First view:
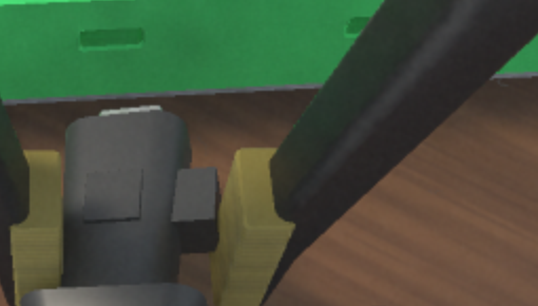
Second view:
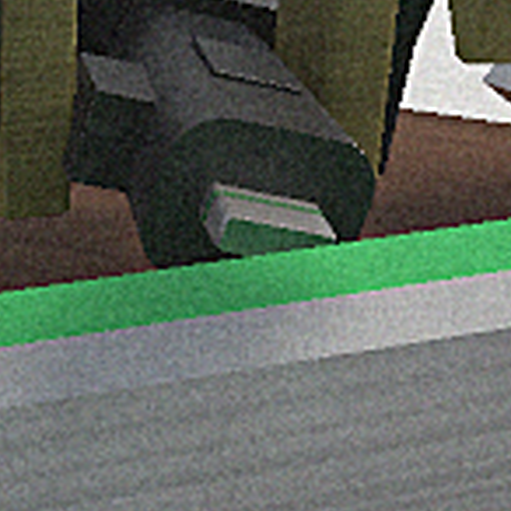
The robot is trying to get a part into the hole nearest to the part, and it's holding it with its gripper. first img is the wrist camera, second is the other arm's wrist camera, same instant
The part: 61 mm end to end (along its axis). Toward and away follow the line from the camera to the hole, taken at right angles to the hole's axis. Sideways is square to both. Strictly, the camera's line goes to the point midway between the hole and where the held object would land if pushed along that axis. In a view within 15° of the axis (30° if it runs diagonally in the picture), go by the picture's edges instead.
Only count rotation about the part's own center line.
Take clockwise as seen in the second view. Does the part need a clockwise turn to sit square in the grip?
No
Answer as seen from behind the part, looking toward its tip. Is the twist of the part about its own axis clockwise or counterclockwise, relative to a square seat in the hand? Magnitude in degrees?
Counterclockwise, 15.6°
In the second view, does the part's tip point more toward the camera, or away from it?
Toward
